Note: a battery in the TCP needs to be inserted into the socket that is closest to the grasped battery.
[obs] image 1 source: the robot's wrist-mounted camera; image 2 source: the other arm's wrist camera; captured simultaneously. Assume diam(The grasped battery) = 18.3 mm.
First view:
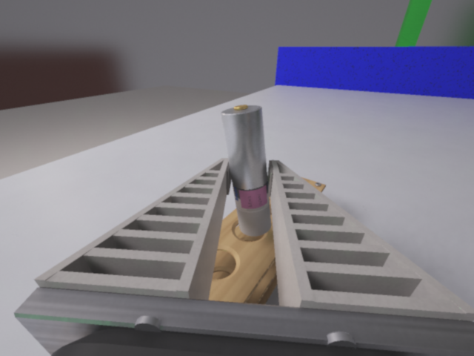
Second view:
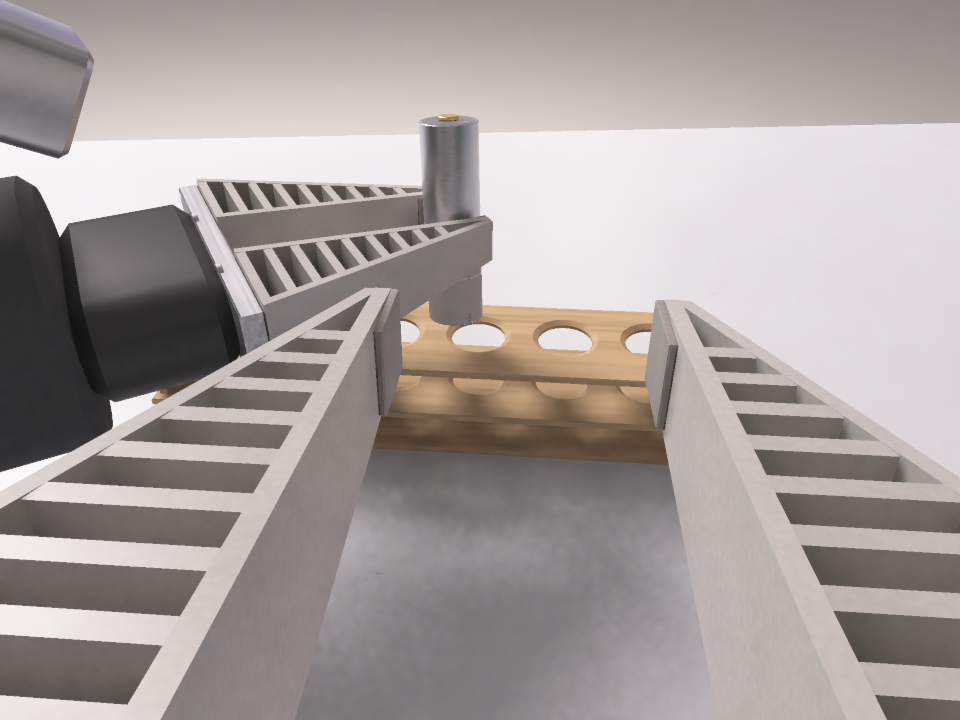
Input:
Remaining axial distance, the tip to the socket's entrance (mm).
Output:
12.4 mm
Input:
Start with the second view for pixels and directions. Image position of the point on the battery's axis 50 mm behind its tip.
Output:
[450, 169]
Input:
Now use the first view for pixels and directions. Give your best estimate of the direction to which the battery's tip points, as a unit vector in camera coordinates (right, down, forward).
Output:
[0.13, 0.89, 0.44]
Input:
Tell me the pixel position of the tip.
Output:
[255, 225]
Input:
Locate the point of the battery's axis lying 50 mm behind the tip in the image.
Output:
[245, 141]
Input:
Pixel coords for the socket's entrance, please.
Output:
[249, 228]
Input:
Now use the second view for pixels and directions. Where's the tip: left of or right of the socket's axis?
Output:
Left
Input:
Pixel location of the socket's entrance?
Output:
[478, 333]
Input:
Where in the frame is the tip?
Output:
[456, 315]
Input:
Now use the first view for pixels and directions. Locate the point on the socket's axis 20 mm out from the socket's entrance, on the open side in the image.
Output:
[251, 203]
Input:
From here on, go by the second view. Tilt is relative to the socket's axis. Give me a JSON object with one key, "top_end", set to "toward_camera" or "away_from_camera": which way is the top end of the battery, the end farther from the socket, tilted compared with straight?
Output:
{"top_end": "away_from_camera"}
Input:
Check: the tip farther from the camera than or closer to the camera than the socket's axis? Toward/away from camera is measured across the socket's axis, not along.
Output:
Closer
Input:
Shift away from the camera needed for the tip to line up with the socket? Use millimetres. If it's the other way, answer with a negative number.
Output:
7.1
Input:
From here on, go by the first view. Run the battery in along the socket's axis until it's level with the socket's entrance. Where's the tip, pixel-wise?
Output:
[254, 241]
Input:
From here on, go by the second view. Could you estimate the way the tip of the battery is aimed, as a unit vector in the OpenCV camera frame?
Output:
[0.02, 0.89, 0.46]
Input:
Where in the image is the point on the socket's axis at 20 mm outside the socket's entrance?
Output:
[478, 285]
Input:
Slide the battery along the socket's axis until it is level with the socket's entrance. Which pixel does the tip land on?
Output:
[456, 344]
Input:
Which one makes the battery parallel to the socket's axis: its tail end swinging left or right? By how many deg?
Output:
Right, 1°
